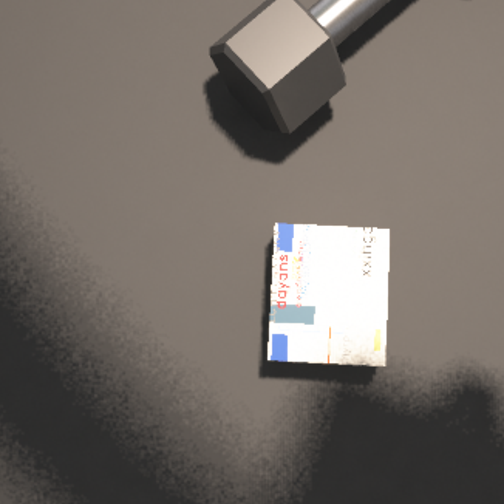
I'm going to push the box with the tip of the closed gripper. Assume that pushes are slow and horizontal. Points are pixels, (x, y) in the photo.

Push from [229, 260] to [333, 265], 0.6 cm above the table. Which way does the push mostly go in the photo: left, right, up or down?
right

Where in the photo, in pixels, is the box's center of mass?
[327, 296]

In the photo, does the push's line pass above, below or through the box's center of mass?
Above it

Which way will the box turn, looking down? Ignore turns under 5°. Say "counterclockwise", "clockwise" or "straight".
clockwise
